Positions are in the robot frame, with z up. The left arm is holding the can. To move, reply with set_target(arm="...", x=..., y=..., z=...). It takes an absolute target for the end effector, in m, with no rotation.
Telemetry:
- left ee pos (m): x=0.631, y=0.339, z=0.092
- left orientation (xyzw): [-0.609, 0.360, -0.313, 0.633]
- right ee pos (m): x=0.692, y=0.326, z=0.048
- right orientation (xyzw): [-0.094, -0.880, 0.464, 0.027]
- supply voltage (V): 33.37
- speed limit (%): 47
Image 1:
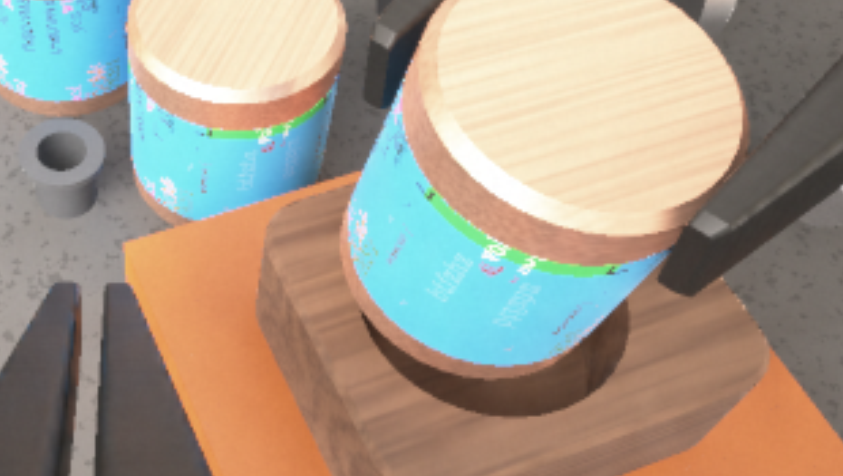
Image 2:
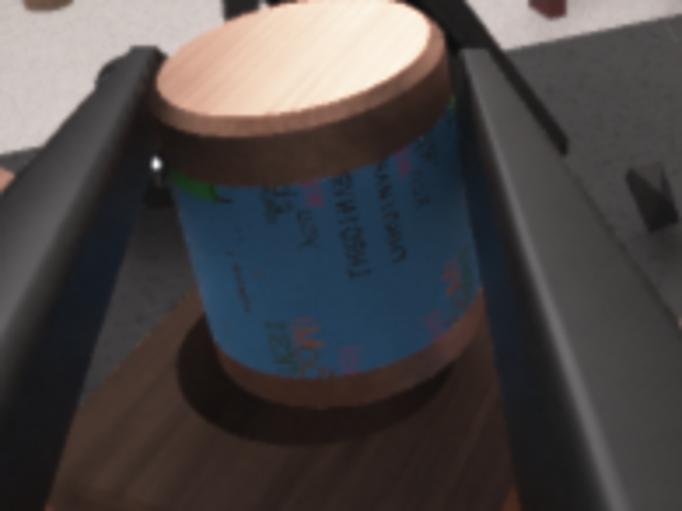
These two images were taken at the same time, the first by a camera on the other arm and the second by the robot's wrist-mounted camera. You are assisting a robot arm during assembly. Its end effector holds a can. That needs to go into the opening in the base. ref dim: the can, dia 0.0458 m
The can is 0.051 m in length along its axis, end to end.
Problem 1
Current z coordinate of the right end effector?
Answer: 0.048
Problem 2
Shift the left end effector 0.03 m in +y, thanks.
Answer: set_target(arm="left", x=0.631, y=0.369, z=0.092)
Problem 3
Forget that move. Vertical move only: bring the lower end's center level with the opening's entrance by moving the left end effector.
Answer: set_target(arm="left", x=0.631, y=0.339, z=0.088)
